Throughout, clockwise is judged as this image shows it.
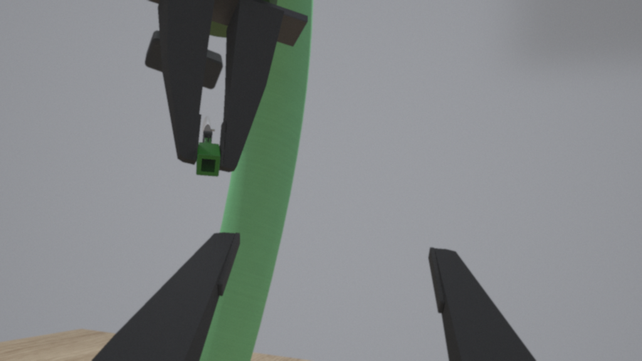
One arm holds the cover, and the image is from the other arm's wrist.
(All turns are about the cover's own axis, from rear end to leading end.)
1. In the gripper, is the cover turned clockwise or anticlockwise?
Anticlockwise
